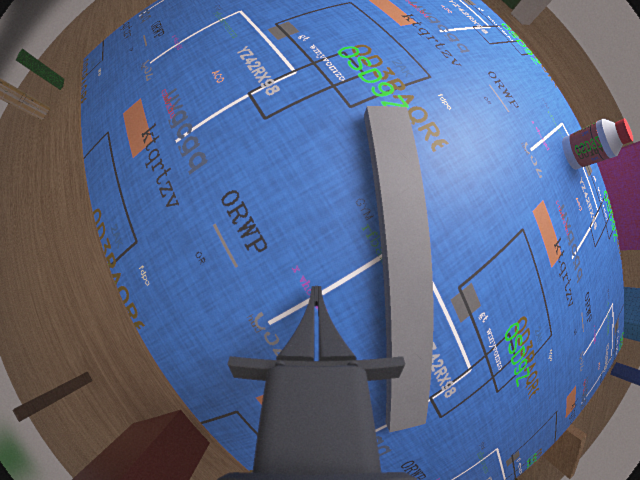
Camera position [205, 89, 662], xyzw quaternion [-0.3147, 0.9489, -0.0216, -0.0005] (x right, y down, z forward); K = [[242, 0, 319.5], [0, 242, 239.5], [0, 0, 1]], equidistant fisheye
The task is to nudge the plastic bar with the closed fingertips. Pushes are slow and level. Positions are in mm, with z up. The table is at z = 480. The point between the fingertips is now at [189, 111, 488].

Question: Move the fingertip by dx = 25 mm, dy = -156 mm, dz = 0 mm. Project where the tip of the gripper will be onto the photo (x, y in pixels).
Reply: [402, 116]

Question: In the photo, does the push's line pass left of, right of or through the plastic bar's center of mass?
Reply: Left of it

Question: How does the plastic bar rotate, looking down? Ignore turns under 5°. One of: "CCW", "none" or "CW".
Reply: CW

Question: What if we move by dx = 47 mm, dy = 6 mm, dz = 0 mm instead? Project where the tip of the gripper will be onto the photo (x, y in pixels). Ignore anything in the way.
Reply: [259, 256]

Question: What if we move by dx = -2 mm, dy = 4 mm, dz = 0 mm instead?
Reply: [315, 294]

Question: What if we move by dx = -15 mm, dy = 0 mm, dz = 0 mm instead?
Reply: [333, 300]

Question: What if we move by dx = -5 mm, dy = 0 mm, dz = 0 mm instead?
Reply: [321, 292]

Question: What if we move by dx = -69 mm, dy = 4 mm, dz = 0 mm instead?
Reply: [384, 342]
